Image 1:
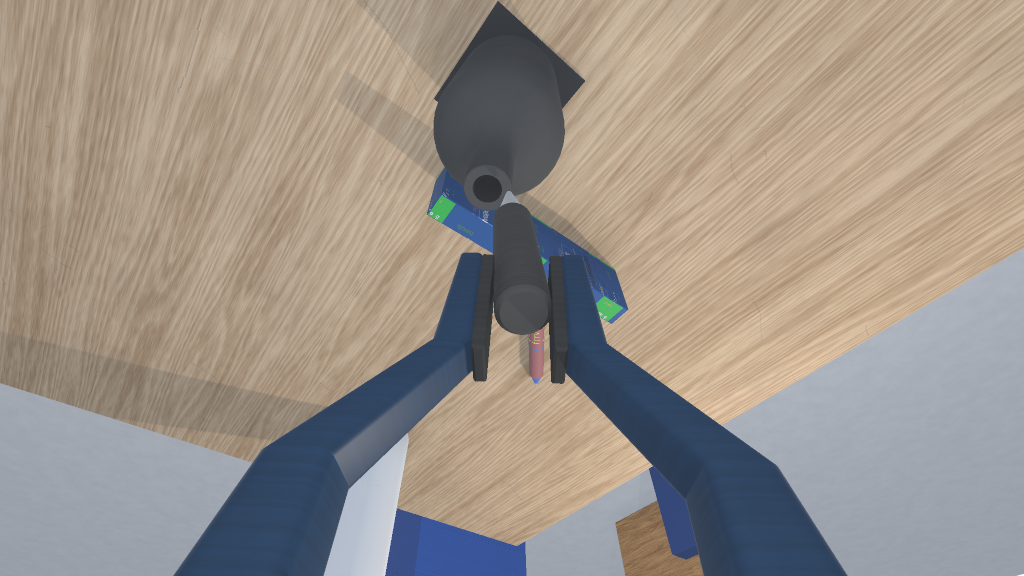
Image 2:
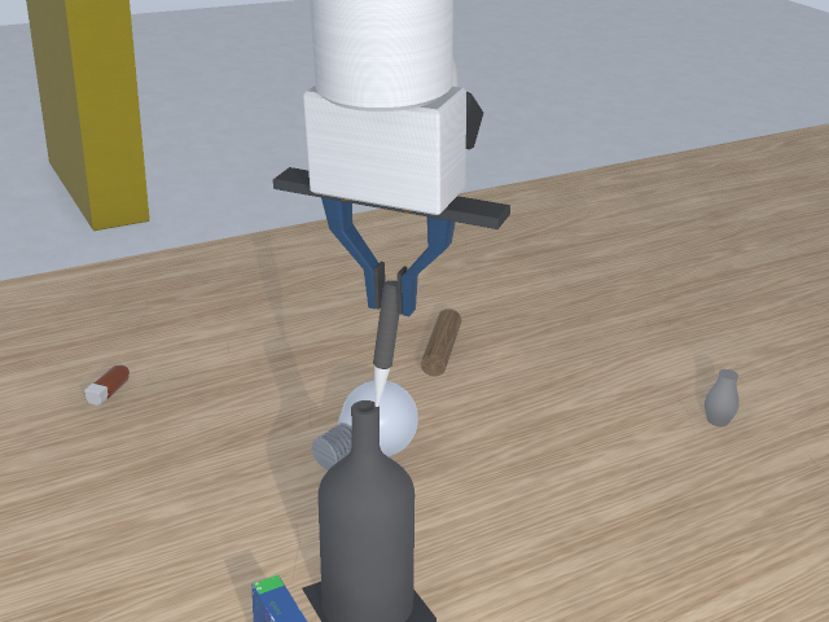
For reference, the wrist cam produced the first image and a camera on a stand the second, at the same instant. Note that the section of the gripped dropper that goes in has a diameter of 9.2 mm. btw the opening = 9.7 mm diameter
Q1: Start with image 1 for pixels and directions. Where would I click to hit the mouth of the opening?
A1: (487, 189)
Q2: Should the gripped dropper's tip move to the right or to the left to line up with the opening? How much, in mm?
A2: Left, 7.2 mm
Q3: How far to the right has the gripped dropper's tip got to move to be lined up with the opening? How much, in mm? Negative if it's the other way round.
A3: -7.2
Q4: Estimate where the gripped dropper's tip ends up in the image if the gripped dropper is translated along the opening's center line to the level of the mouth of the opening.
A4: (509, 190)
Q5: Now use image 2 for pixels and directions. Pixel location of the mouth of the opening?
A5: (365, 407)
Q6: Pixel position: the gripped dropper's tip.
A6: (376, 406)
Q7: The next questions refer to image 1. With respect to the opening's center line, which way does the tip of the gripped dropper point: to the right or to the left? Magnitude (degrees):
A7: Left, 3°
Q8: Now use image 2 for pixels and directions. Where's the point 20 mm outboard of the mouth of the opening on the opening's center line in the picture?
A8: (365, 376)
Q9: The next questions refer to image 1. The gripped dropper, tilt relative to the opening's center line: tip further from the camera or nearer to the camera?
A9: Further
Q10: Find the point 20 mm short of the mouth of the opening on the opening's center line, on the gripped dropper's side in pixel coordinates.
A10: (481, 216)
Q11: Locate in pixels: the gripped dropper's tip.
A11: (508, 193)
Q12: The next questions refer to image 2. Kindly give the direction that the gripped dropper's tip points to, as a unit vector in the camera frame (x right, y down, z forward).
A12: [-0.14, 0.92, 0.37]
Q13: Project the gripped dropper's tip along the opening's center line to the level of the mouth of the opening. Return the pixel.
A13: (376, 410)
